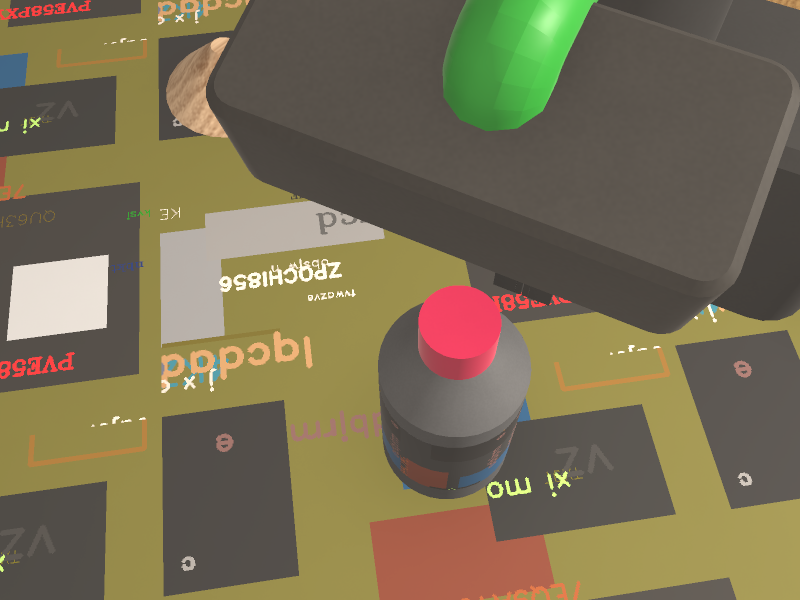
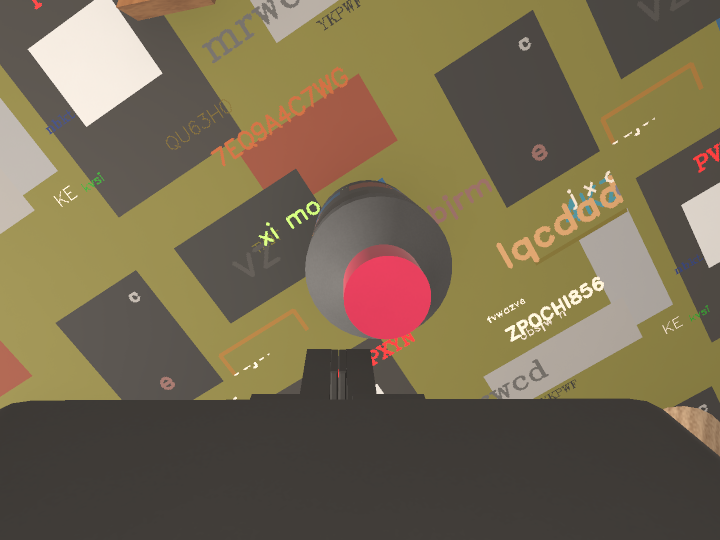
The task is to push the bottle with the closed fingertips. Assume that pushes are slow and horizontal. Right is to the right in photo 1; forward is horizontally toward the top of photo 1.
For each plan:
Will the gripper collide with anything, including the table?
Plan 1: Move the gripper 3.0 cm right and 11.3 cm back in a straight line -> No.
